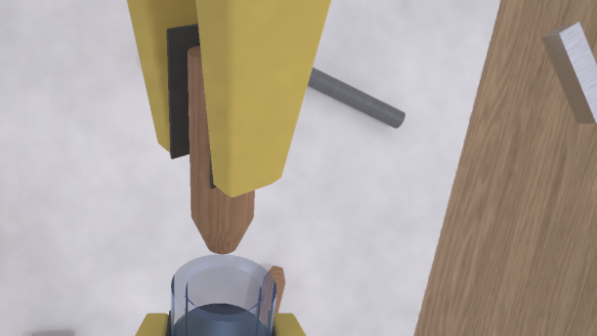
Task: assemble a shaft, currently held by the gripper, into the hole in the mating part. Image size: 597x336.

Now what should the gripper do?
Swing the shaft's tail end 2° to the right, pivoting on its tip. Shift the shaft 2.1 mm nearer to the camera. Then slide it straight in.

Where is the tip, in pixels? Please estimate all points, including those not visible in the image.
(222,246)

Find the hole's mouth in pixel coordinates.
(223,285)

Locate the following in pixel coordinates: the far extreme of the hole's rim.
(225,262)

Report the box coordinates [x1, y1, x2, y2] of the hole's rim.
[185, 262, 261, 310]

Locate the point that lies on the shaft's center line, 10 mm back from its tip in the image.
(222,211)

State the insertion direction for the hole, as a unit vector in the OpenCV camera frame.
[-0.04, 0.87, 0.50]

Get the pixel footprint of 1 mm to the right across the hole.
3.9

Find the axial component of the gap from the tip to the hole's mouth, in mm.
10.7

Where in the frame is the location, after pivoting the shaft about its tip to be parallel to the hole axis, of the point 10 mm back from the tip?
(224,211)

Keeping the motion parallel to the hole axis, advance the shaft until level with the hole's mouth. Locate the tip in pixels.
(220,279)

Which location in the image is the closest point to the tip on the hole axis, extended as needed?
(225,251)
